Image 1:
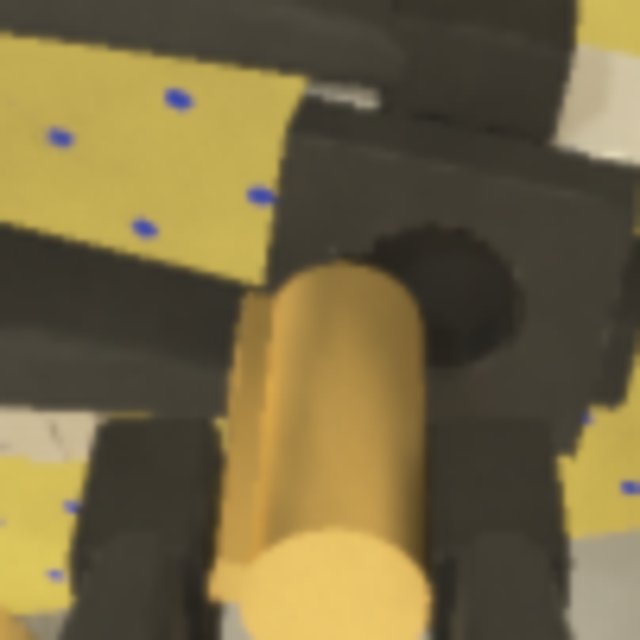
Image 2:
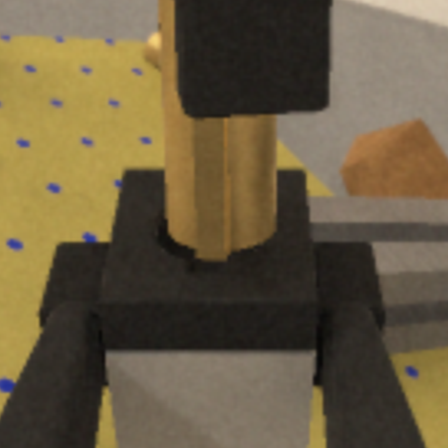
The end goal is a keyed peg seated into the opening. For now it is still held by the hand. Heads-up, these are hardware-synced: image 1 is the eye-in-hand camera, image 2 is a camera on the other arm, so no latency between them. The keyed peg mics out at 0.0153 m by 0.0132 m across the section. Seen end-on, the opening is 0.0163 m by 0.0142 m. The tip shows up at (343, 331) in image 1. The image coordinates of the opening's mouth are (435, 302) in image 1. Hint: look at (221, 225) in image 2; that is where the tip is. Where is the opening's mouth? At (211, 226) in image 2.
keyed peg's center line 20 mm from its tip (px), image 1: (338, 472)
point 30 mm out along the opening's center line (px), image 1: (384, 510)
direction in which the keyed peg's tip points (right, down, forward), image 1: [0.01, -0.61, 0.79]
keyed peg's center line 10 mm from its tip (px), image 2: (220, 149)
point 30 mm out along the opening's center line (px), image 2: (206, 13)
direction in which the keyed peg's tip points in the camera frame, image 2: [0.01, 0.88, 0.47]
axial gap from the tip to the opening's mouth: 5 mm
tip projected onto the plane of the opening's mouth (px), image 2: (222, 259)
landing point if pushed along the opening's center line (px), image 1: (352, 301)
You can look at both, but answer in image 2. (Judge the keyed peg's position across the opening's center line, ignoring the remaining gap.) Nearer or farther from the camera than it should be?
nearer
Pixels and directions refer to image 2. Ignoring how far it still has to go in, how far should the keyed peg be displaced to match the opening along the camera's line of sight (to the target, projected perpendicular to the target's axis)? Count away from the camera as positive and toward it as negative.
+7 mm
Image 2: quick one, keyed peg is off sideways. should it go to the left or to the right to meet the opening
to the left
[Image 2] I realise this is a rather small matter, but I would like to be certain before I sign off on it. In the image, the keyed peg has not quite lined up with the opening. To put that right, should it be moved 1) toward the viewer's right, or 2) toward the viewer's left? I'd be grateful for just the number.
2
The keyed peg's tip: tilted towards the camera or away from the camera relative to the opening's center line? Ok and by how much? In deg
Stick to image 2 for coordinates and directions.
9° towards
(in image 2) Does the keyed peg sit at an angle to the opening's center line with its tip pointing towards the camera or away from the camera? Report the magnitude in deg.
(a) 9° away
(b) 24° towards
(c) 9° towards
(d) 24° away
c
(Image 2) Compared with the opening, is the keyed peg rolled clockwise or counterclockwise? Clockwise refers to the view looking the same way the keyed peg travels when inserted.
clockwise
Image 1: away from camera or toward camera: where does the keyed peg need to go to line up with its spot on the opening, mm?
toward camera, 2 mm
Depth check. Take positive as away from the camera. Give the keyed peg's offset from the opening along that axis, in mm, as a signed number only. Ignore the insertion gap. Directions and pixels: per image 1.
+2
